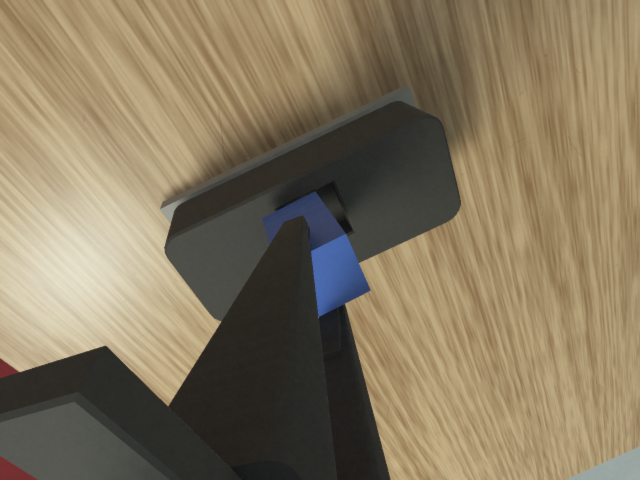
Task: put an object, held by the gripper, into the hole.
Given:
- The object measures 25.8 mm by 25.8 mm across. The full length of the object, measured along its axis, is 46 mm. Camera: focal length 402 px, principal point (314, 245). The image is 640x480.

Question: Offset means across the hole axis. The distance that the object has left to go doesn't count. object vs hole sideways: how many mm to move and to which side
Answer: 8.2 mm, right

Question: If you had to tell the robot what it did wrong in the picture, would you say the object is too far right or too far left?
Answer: I'd say it's too far left.

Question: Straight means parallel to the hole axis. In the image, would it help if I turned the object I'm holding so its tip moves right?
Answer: Yes

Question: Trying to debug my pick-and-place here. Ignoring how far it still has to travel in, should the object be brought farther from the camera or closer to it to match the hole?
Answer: Farther

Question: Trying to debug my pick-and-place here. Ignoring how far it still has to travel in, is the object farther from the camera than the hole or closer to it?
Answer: Closer

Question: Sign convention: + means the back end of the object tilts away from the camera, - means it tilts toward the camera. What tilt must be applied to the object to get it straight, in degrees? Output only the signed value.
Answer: +3
